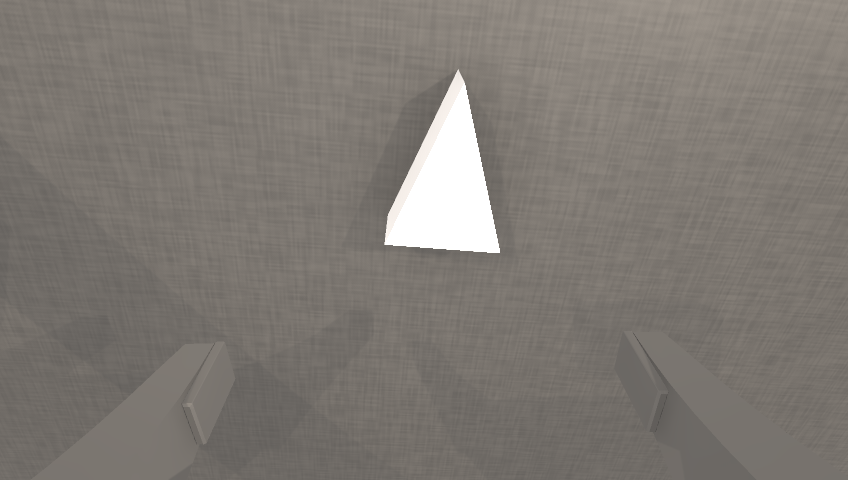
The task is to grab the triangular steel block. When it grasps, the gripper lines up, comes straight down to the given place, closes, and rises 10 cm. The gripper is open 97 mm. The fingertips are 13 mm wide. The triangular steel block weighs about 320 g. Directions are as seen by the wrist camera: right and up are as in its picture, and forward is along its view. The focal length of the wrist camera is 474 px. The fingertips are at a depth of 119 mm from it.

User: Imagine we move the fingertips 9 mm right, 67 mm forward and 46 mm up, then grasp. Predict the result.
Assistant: It's held firmly, and lifts cleanly.

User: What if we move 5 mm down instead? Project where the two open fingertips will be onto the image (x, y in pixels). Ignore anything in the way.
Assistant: [230, 378] and [617, 368]

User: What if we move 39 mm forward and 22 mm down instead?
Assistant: [278, 396] and [569, 389]

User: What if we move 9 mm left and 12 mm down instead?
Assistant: [194, 406] and [579, 396]

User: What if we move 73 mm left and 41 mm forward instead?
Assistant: [63, 328] and [350, 321]

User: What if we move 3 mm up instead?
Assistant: [230, 347] and [617, 337]

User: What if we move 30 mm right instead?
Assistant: [352, 359] and [738, 349]

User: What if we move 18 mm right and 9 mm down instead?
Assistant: [301, 396] and [687, 385]

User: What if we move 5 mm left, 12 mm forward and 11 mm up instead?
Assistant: [231, 308] and [583, 299]
